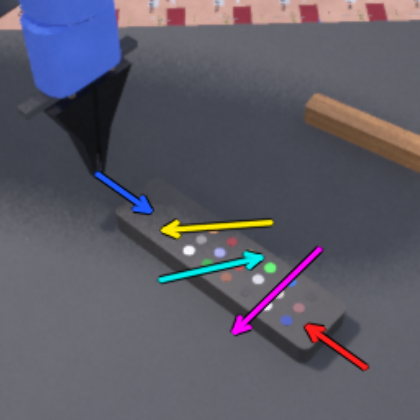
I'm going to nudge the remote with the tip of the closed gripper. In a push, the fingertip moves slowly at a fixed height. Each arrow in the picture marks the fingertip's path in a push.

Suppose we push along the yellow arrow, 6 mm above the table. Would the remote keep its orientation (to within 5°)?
No
